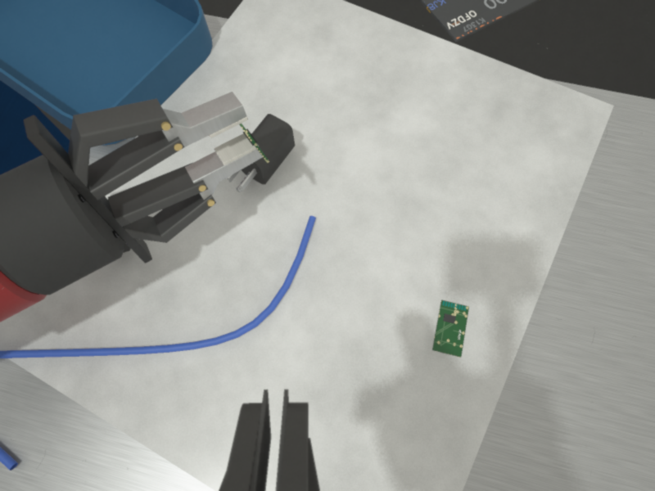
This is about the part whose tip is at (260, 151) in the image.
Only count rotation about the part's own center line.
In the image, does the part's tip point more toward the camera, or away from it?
toward
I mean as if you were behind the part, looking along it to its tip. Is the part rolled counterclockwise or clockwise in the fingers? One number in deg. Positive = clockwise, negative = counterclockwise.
12
